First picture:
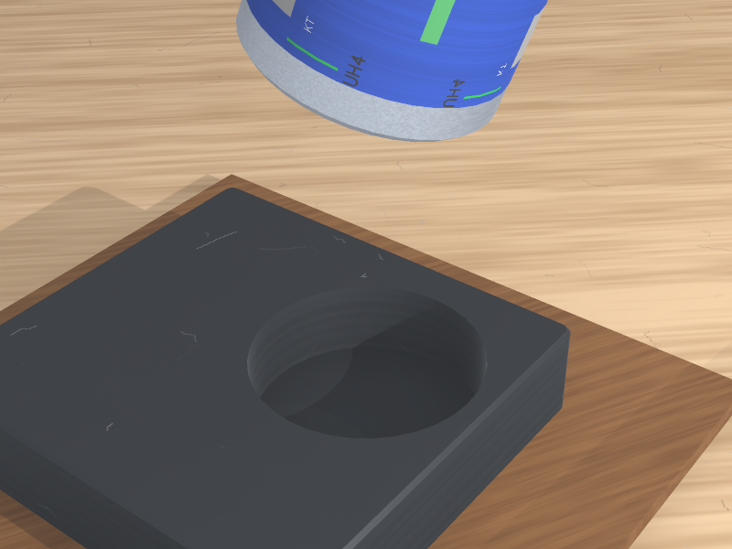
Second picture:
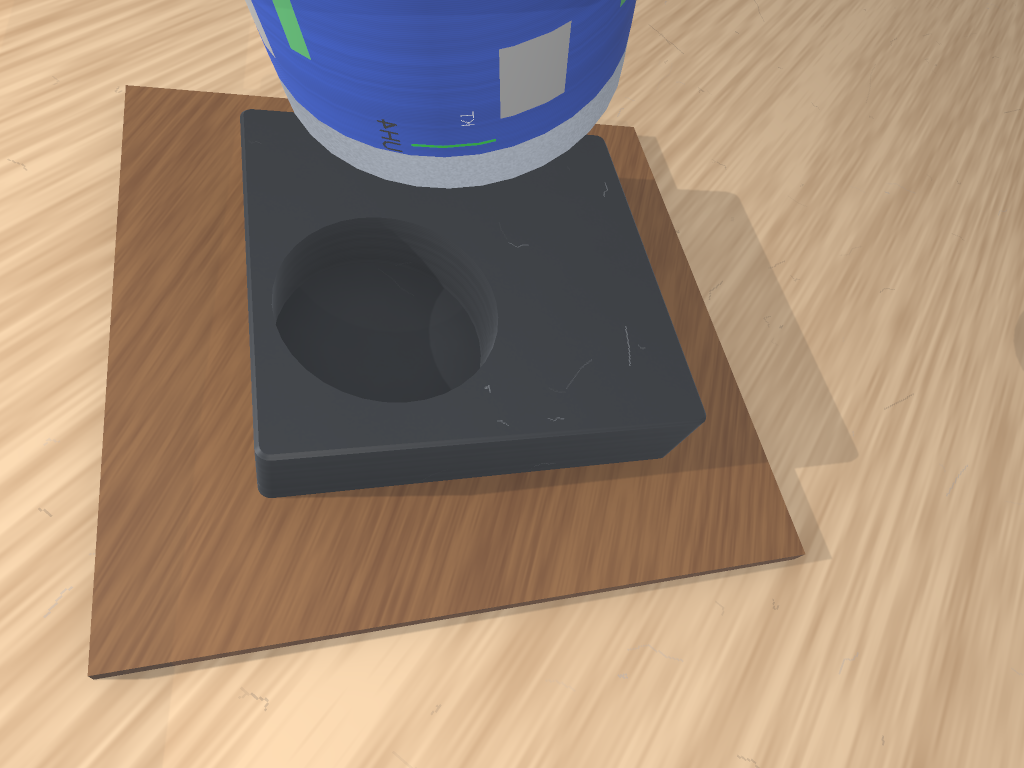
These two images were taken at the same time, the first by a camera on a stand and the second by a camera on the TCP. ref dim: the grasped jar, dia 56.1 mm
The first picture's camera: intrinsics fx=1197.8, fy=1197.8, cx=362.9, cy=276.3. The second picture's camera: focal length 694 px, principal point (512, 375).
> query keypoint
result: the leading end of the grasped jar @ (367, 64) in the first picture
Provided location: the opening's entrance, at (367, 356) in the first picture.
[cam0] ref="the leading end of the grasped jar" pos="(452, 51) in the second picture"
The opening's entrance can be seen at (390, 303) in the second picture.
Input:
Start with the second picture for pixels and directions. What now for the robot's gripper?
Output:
Swing the grasped jar's top 14° right and 13° farther from the camera, pivoting on its lower end. Move the grasped jar 1.2 mm left and 1.8 mm farther from the camera. Then push it straight in.
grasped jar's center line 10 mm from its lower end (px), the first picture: (382, 22)
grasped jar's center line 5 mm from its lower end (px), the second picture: (450, 26)
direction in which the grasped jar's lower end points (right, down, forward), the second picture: [0.00, 0.33, 0.94]
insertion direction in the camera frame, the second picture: [-0.27, 0.49, 0.83]
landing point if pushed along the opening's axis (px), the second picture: (393, 309)
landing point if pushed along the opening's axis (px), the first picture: (370, 351)

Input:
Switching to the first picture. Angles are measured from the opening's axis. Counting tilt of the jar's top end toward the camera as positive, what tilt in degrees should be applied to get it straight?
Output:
-5°

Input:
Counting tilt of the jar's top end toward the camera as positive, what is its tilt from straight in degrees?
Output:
5°

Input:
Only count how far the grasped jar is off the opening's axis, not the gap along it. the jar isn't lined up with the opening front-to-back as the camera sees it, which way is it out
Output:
back, away from the camera

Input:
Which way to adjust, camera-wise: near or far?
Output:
Near.

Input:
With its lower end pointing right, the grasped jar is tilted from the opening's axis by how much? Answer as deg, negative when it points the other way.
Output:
-19

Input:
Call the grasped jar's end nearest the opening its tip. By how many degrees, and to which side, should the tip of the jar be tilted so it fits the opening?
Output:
19° to the right
